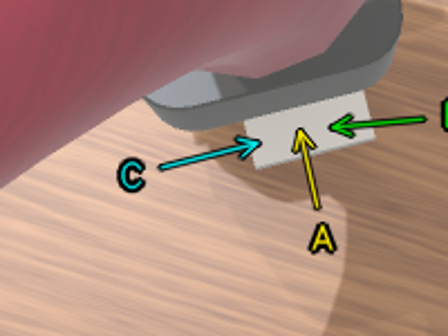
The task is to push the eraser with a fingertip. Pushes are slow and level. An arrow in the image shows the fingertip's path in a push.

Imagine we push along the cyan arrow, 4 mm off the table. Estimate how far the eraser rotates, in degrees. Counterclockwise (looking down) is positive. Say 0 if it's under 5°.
0
